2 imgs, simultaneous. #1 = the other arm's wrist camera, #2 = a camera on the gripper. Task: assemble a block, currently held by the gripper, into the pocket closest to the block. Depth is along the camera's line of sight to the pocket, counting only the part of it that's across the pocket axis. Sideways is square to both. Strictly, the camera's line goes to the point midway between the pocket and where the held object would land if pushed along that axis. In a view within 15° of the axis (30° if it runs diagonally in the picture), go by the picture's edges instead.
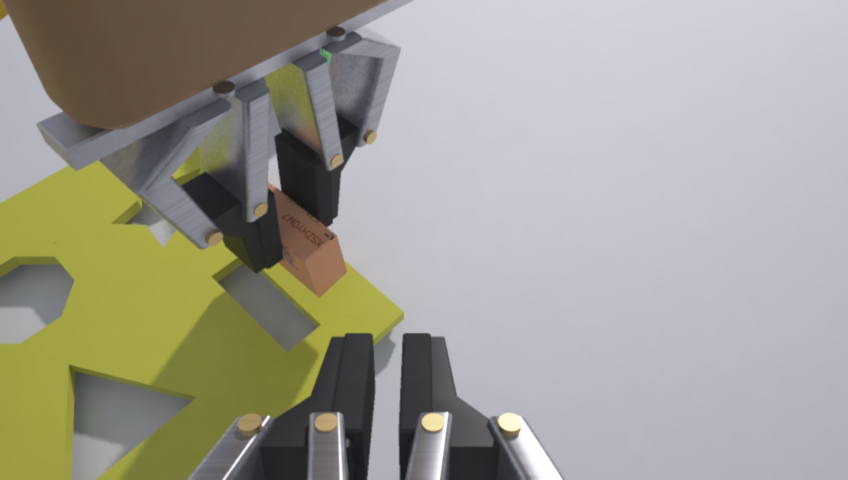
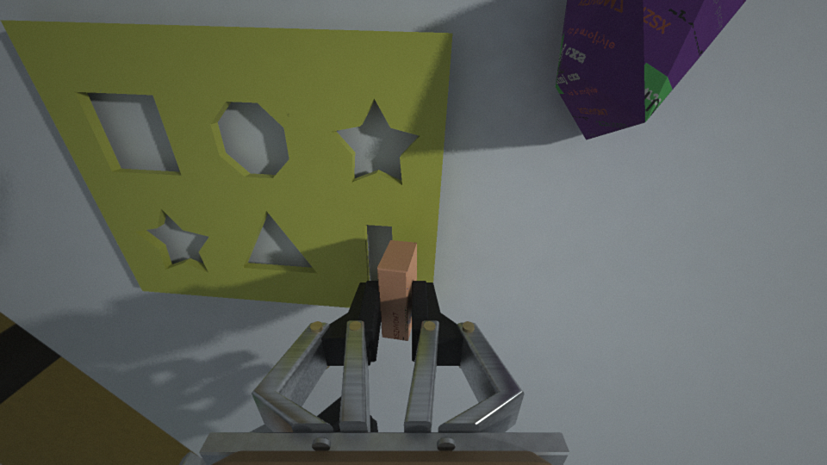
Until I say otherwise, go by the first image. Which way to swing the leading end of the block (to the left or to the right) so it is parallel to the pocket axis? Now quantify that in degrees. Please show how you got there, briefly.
Leading end at [292, 251]
20 mm back along its center line: [279, 220]
If it were straight, that would be at [284, 216]
The difference has a component of 5.4 px to the left
At about 3.09 px/mm, that's 5.4 / 3.09 = 1.7 mm
Its rear end leans asin(1.7 / 20) = 5° that way, so its leading end points to the right
=> 5 deg left
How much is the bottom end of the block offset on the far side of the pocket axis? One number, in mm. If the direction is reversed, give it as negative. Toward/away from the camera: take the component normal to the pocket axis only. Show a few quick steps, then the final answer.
The first image: leading end at [292, 251], pocket at [264, 300]
The second image: leading end at [404, 275], pocket at [379, 259]
Let g be the gap along the axis, d the offset away from the first image's camera, and s the offset to the right in the first image
s ≈ 14.2 mm
In the first image it looks 13.1 mm out along the axis: 0.53 g + 0.84 d - 0.05 s = 13.1
In the second image it looks 4.0 mm out along the axis: 0.59 g - 0.8 d + 0.13 s = 4.0
Solving: g = 14.0 mm, d = 7.6 mm
=> +7.6
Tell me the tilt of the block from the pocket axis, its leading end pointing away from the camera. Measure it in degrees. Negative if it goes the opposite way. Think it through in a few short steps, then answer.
If it were straight, the block would be seen about 36° from end-on
It's seen about 34° from end-on
Its rear end leans 36 - 34 = 2° nearer to the camera, so its leading end points further from the camera
=> +2
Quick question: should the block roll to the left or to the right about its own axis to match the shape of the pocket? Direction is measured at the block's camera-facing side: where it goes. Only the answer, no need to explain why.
left
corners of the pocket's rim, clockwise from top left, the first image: [211, 276], [244, 252], [321, 324], [287, 352]
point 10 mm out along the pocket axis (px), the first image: [259, 285]
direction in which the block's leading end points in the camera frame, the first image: [0.04, 0.53, 0.85]
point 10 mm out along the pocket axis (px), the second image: [375, 269]
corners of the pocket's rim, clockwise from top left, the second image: [364, 224], [392, 226], [392, 290], [367, 288]
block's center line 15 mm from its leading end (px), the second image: [398, 293]
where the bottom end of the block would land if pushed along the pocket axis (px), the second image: [407, 260]
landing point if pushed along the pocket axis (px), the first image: [297, 272]
